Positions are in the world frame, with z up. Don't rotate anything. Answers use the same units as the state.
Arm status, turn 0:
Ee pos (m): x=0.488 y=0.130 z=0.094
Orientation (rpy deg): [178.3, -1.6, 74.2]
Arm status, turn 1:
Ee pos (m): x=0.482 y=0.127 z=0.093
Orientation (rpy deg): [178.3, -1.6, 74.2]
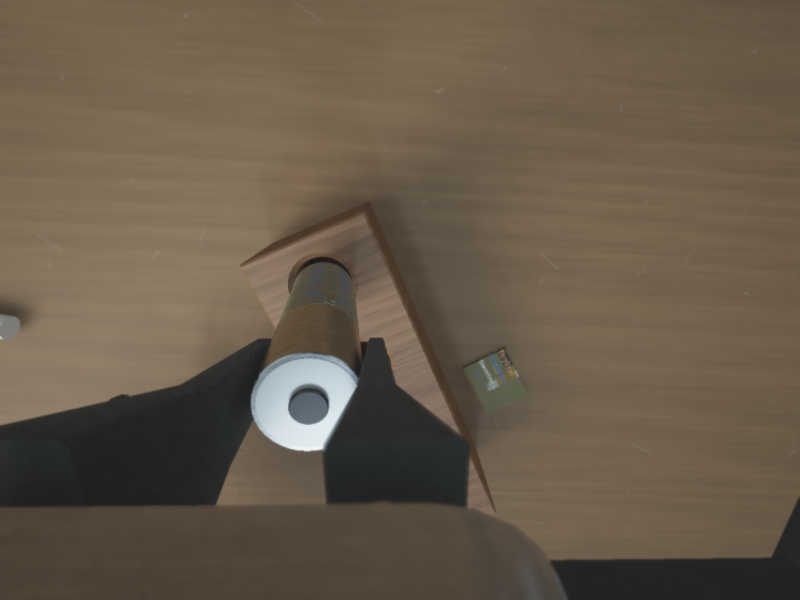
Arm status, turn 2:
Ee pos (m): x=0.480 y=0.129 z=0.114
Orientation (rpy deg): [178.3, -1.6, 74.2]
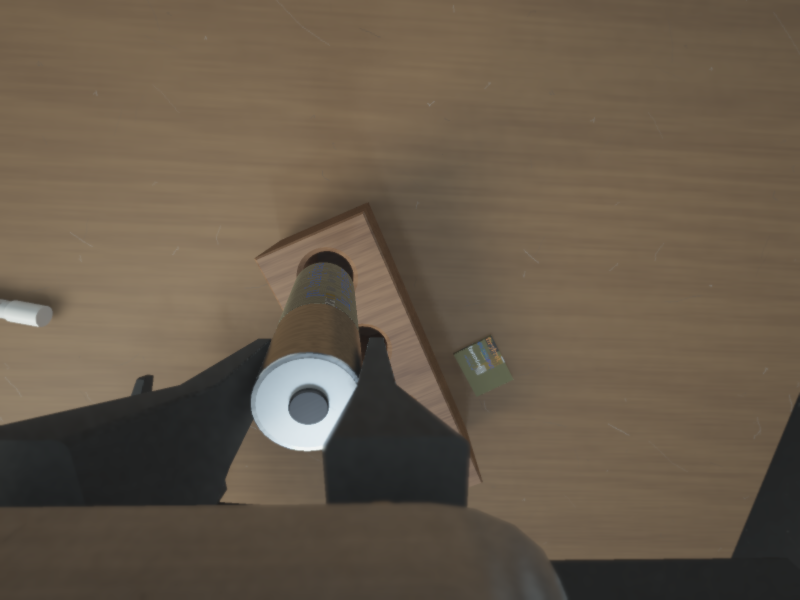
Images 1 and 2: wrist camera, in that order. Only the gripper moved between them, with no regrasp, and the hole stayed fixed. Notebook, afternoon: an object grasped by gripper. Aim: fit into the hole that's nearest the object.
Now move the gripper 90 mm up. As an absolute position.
x=0.480 y=0.129 z=0.204

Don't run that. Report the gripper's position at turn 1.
x=0.482 y=0.127 z=0.093

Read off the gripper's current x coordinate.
0.480 m
